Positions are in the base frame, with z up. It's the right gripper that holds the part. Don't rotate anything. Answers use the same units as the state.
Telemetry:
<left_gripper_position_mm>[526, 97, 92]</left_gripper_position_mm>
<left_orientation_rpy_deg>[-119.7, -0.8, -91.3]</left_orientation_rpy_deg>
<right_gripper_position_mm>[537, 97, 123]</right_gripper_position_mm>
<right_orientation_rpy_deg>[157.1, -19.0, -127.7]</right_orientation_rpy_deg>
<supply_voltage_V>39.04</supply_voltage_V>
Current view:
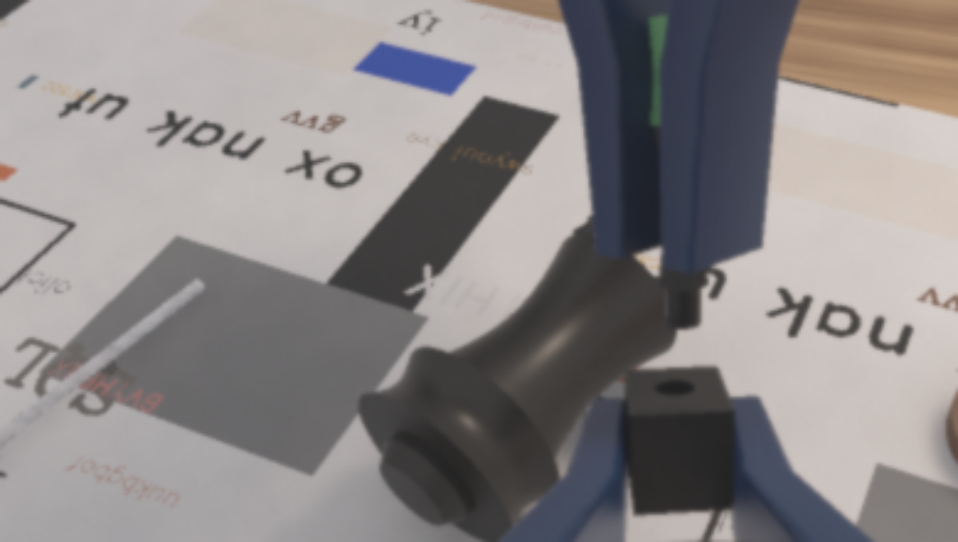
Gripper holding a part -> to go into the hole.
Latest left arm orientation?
[-119.7, -0.8, -91.3]
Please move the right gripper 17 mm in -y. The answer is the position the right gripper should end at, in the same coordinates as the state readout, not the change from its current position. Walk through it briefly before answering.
Now at [537, 97, 123]
Move by [0, -17, 0]
x: 537 + 0 = 537
y: 97 - 17 = 80
z: 123 + 0 = 123
Answer: [537, 80, 123]
